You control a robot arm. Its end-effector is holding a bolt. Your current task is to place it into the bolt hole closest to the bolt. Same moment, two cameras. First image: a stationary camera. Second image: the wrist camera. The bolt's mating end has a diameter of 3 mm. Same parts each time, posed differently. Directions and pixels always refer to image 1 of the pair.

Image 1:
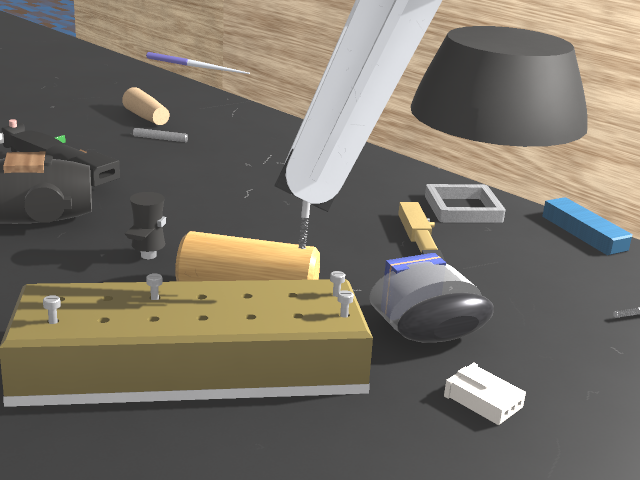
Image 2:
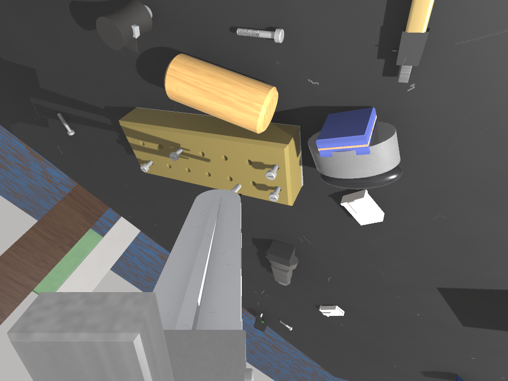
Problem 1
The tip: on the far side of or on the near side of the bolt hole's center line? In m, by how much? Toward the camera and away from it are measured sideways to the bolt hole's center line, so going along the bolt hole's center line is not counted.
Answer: Near side, 0.0007 m

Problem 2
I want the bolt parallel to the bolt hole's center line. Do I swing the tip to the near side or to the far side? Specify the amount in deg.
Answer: Far side, 17.9°

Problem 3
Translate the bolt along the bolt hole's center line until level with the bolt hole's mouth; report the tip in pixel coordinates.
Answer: [299, 296]

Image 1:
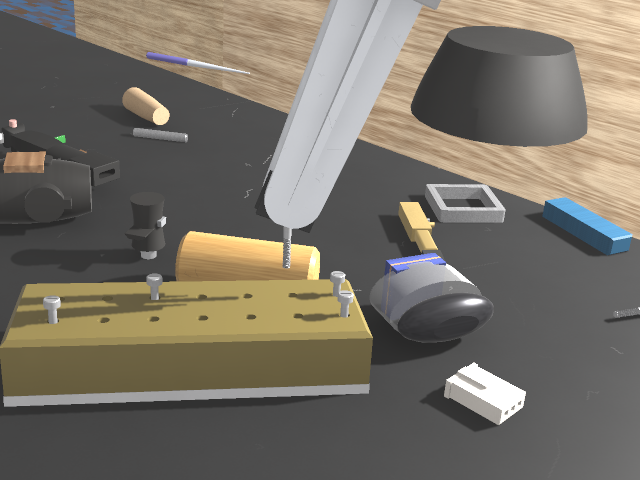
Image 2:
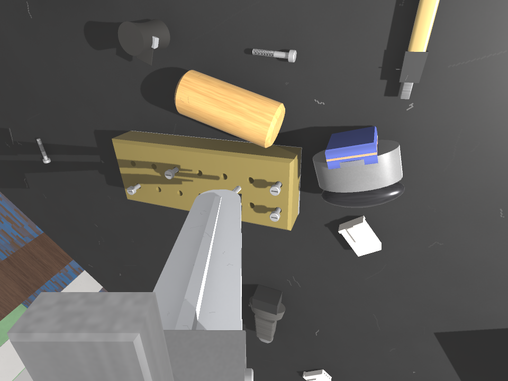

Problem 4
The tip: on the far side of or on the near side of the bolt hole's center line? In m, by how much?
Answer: 0.0000 m

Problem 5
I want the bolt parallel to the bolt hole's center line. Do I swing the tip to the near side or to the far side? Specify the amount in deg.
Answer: Far side, 4.9°

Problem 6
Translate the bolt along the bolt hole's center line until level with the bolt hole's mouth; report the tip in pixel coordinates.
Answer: [285, 294]
